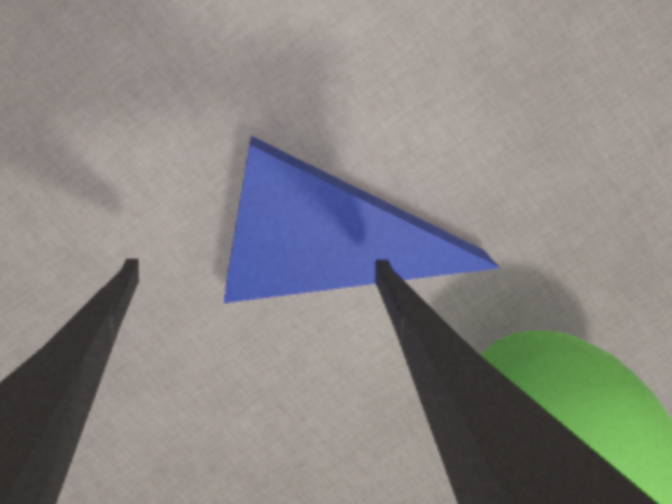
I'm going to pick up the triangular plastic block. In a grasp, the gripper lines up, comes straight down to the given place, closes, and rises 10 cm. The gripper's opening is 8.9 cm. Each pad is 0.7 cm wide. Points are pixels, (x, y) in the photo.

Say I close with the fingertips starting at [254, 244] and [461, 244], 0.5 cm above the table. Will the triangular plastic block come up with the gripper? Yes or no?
No
